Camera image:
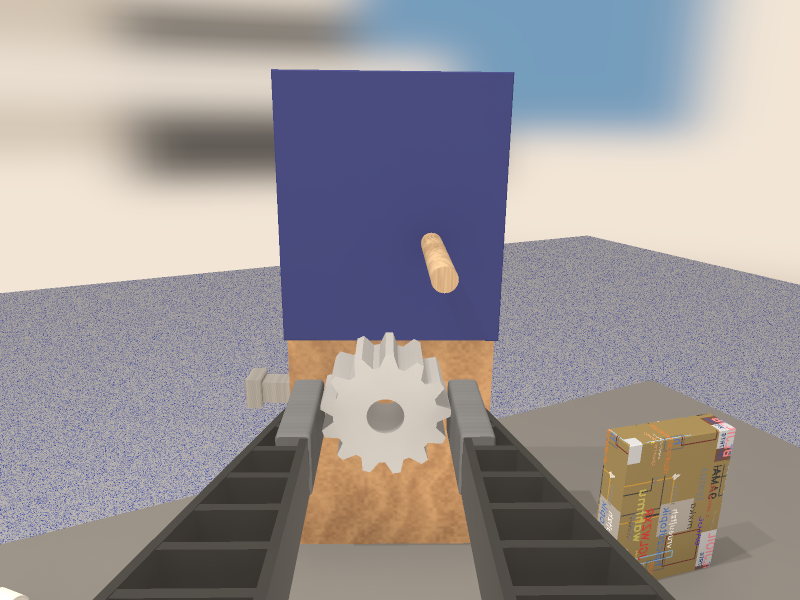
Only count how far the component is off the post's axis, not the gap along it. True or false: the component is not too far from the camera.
False
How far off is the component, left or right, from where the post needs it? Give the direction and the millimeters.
23.7 mm left
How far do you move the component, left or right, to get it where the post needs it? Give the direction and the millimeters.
23.7 mm right
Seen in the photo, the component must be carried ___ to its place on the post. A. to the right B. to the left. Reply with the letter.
A
